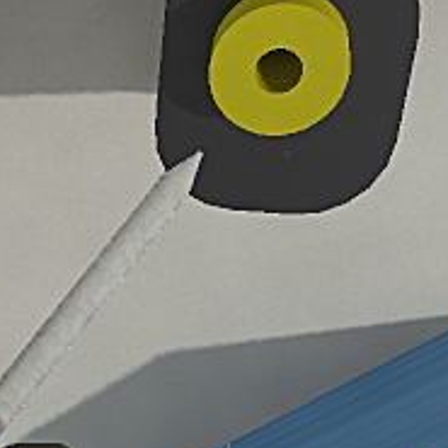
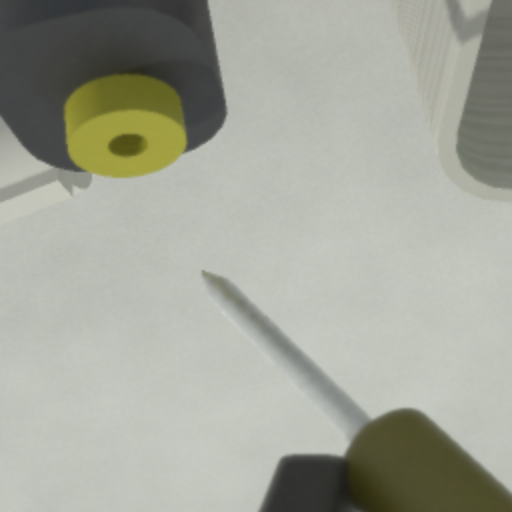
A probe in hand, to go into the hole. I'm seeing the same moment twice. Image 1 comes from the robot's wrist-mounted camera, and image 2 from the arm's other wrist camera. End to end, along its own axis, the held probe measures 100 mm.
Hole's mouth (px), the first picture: (278, 71)
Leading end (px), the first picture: (200, 153)
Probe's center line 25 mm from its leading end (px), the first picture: (51, 341)
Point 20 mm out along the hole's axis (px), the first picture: (276, 148)
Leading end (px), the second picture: (202, 272)
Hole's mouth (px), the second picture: (128, 145)
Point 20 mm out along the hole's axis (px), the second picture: (145, 285)
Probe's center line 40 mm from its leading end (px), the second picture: (390, 460)
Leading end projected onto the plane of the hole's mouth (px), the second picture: (180, 129)
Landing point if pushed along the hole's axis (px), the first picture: (211, 74)

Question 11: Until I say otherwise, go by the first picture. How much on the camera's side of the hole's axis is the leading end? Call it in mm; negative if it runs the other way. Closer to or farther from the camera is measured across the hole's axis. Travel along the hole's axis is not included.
-0.4

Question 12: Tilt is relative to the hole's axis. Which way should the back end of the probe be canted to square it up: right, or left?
It should be canted right.

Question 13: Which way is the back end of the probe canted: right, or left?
It's canted left.

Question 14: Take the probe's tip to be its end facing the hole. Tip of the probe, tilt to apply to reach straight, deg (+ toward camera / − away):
-24°
